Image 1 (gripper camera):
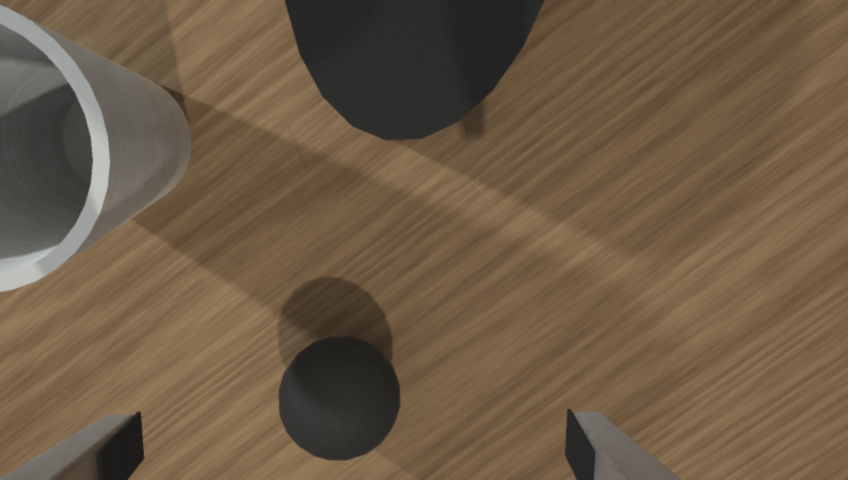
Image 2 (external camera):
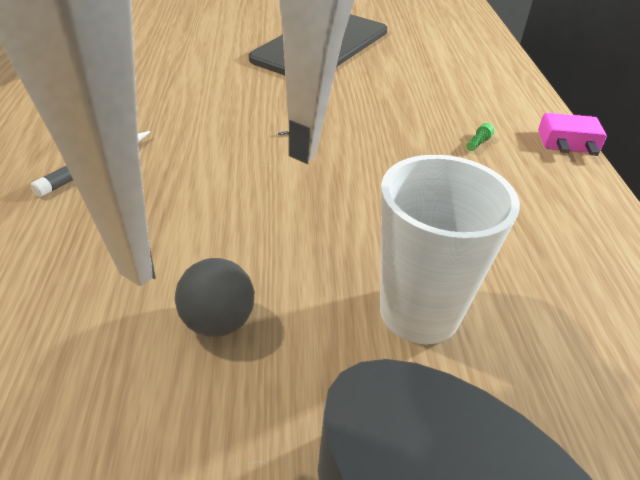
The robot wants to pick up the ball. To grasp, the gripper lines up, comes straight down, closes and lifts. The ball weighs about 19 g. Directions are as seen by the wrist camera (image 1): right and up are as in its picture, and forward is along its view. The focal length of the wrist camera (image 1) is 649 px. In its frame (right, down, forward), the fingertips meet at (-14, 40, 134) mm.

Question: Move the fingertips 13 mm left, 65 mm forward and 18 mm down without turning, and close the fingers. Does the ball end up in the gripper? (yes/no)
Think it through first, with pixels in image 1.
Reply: Open fingertips: (191, 430) and (477, 428)
Their height above the table: 35 mm
Way in: clear.
The fingers overlap it by 5 mm from their tips.
They meet a corner or a slope.
That's too steep for friction to hold.
Answer: no
